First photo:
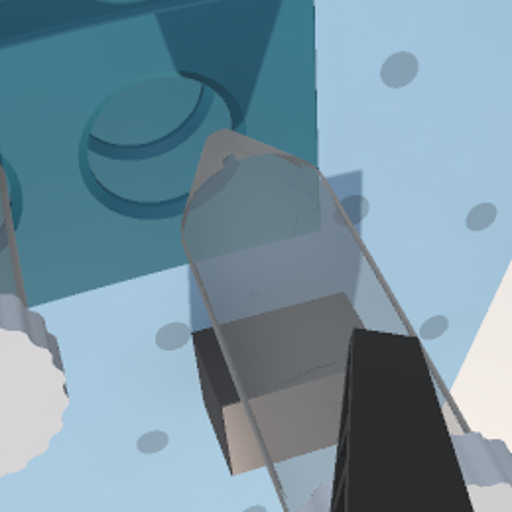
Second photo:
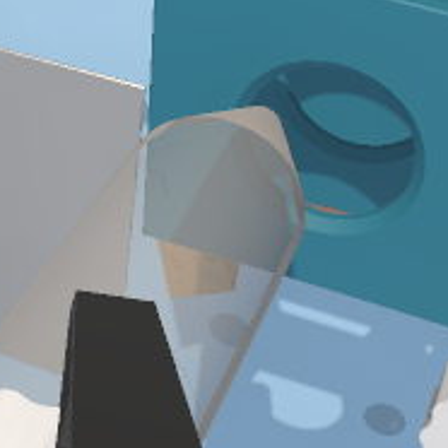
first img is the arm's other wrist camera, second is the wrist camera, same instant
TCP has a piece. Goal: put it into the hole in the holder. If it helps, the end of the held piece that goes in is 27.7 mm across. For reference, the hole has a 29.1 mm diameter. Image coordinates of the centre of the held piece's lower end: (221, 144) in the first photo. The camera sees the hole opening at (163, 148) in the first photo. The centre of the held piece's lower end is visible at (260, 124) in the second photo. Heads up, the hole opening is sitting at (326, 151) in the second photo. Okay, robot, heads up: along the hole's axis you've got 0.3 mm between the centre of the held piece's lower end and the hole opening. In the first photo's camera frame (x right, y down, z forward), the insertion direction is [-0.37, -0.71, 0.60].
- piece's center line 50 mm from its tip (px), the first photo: (303, 315)
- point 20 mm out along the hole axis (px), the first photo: (188, 203)
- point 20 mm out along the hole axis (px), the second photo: (292, 218)
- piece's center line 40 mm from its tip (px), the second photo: (180, 256)
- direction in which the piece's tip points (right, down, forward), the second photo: [0.40, -0.64, 0.65]
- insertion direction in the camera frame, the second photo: [0.41, -0.67, 0.61]
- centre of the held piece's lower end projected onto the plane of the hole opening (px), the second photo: (261, 123)
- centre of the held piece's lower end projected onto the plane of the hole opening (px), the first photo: (221, 143)

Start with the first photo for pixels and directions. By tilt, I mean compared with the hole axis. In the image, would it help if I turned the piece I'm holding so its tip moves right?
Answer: No

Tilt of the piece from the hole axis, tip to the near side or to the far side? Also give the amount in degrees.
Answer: near side, 2°

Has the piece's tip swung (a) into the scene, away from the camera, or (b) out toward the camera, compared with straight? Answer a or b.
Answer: b

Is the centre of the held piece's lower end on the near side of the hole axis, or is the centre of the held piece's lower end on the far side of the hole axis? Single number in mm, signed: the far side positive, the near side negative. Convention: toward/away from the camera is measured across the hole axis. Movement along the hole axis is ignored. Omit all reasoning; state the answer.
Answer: 5.0

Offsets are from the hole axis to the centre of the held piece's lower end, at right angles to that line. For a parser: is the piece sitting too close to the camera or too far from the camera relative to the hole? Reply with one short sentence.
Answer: It is too far from the camera.

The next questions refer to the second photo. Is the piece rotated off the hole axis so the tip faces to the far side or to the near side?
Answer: far side

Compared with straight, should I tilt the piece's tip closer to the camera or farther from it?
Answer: Closer to the camera.
